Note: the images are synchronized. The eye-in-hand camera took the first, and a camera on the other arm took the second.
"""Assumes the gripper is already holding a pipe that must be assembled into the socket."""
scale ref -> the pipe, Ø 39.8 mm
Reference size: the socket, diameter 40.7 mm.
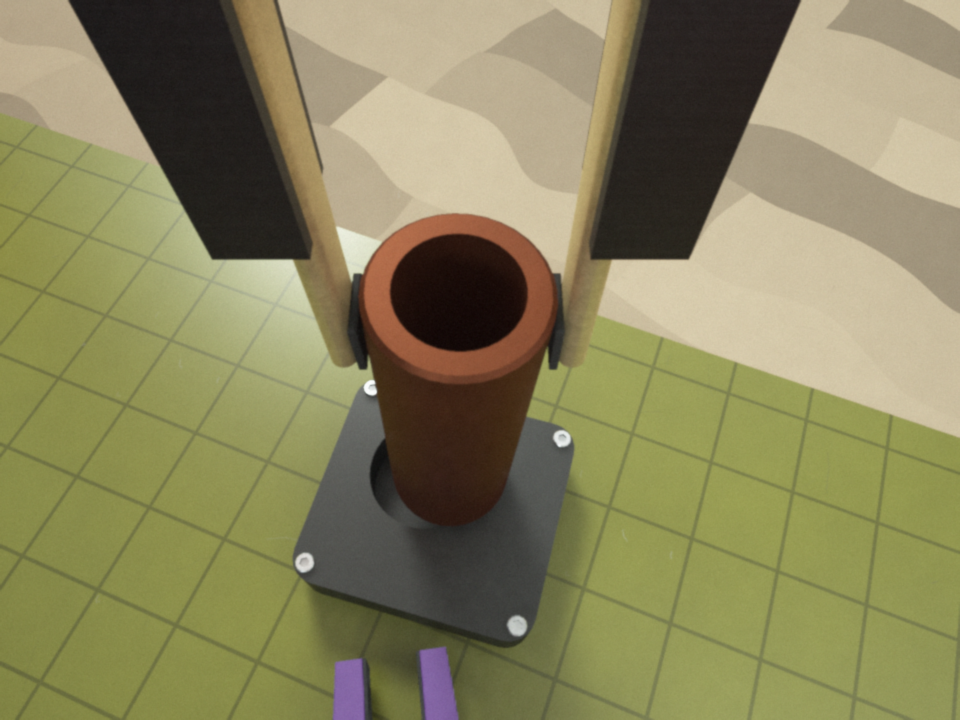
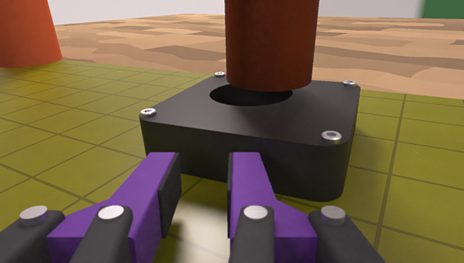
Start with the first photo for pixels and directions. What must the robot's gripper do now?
Move the pipe 8.4 mm left and 2.4 mm farther from the camera. Then push it straight in.
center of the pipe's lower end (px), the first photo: (450,469)
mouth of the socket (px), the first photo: (426,471)
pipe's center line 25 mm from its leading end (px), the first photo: (451,445)
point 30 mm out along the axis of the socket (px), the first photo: (422,441)
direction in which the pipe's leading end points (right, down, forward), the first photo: [-0.05, 0.44, 0.90]
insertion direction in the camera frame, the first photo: [-0.02, 0.46, 0.89]
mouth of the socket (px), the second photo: (250,92)
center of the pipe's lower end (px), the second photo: (268,78)
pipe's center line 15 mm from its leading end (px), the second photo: (269,45)
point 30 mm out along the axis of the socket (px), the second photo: (249,28)
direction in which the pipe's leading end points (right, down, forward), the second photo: [0.01, 0.90, 0.44]
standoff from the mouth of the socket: 7.4 mm
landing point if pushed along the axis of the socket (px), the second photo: (268,93)
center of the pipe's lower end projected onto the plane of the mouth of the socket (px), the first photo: (450,475)
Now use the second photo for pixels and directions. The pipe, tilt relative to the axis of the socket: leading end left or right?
left
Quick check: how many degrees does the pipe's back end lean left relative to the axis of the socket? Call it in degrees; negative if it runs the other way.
-2
